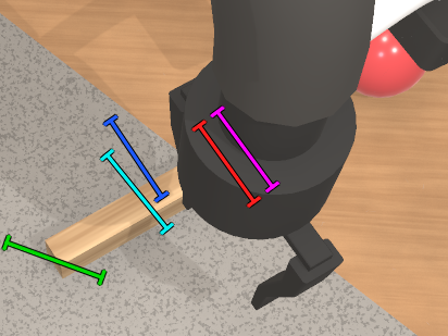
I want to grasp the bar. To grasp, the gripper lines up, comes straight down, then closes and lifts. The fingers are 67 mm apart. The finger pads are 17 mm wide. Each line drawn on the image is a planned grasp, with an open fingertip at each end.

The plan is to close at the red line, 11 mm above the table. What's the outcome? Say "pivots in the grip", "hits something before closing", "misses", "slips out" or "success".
success
